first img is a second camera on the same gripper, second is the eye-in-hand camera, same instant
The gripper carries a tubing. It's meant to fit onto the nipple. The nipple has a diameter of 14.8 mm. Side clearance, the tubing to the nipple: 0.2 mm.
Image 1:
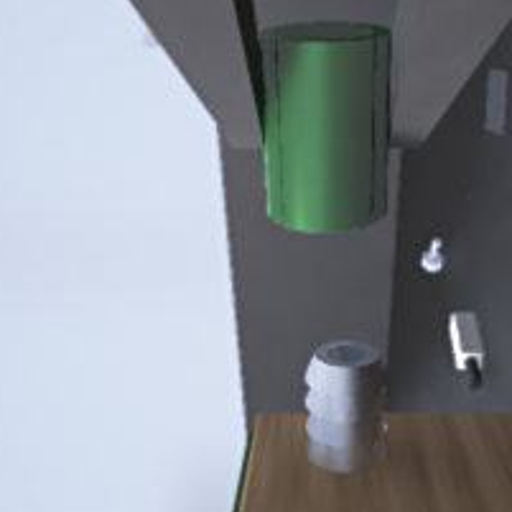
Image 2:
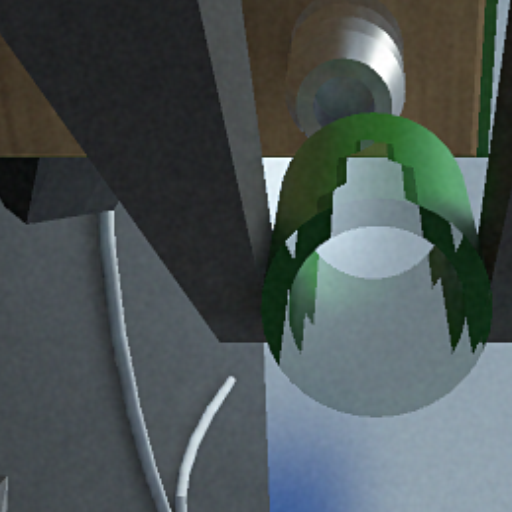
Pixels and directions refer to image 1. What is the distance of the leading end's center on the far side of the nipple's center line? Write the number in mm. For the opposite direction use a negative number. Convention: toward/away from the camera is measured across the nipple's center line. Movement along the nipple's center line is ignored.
+0.6

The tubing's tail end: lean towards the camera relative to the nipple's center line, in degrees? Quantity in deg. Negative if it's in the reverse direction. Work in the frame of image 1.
+8.7

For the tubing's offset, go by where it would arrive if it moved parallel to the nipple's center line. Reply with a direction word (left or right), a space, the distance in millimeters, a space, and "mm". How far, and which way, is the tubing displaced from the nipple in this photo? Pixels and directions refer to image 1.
left 3.5 mm
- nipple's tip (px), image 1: [347, 353]
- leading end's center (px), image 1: [327, 210]
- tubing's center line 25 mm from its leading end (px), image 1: [325, 55]
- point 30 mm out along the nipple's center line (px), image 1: [348, 184]
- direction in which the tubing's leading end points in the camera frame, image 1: [0.01, 0.90, 0.44]
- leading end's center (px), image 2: [373, 209]
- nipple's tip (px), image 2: [344, 107]
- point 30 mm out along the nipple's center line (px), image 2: [338, 223]
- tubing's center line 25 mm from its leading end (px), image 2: [376, 297]
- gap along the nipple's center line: 25.5 mm
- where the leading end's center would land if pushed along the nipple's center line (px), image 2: [373, 112]
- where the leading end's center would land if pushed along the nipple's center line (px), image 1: [327, 352]
